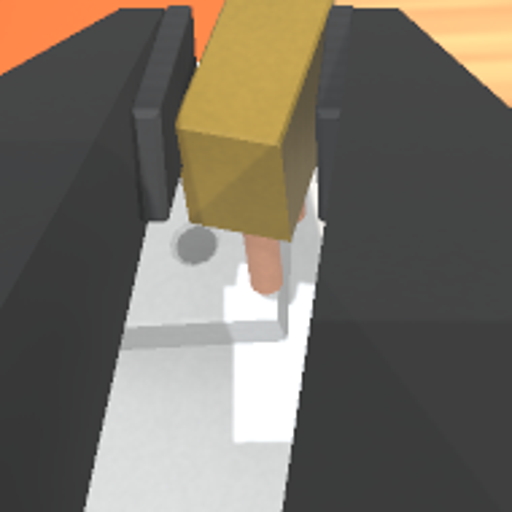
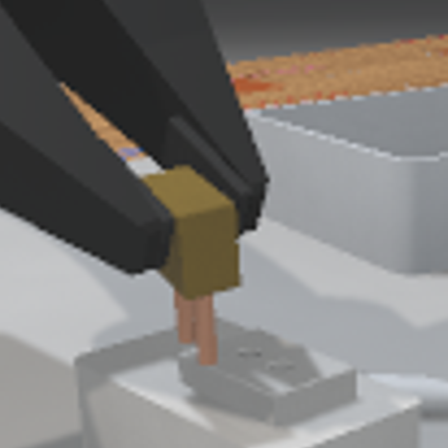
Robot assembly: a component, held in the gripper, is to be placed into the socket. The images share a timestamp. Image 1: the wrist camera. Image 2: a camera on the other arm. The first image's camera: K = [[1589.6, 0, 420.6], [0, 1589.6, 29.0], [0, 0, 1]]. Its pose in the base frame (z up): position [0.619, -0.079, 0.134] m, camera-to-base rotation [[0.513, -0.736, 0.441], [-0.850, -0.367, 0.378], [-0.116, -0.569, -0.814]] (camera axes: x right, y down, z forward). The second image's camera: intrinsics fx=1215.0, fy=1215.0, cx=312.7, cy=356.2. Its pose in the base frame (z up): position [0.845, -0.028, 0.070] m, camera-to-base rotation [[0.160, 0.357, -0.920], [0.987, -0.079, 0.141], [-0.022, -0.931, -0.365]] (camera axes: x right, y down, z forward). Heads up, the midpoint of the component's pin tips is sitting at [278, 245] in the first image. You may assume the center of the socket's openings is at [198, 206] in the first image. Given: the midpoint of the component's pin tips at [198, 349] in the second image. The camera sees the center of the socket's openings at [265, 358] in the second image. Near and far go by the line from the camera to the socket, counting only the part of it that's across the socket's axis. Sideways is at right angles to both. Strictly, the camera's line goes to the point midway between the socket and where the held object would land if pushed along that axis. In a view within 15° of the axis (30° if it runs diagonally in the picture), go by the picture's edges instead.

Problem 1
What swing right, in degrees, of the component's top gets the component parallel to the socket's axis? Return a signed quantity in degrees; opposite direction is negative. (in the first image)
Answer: -9
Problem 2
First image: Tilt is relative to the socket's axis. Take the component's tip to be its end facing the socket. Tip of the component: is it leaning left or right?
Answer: Left.
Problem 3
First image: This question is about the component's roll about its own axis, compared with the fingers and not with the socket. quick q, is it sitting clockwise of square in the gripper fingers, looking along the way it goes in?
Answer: yes
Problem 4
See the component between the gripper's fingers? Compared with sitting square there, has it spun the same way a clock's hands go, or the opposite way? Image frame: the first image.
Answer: It has spun the same way as a clock's hands, by 13°.
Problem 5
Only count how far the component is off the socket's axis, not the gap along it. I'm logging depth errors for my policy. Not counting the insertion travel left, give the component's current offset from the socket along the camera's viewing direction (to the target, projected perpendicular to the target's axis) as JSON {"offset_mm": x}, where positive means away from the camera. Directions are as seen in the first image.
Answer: {"offset_mm": -9.1}
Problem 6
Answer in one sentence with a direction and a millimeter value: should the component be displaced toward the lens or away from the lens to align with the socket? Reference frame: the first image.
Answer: It should be displaced 9.1 mm away from the lens.
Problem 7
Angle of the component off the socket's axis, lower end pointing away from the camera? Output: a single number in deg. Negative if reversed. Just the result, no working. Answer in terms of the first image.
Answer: -4
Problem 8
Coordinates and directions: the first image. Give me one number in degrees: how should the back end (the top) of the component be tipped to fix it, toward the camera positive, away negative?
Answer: +4°
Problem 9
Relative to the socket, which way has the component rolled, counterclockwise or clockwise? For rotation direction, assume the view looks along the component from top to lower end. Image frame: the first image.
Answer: Clockwise
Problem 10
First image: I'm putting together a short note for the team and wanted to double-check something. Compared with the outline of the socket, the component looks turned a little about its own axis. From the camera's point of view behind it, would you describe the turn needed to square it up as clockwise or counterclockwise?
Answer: Counterclockwise
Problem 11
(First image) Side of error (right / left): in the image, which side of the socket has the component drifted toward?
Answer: Right
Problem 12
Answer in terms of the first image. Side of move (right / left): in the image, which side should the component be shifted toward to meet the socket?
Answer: Left
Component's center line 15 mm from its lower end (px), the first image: [267, 148]
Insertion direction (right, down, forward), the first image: [0.12, 0.57, 0.81]
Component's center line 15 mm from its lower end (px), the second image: [190, 265]
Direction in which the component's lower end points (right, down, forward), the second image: [0.03, 0.86, 0.52]
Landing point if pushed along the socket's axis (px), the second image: [198, 362]
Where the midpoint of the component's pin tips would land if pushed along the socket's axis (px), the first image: [283, 256]
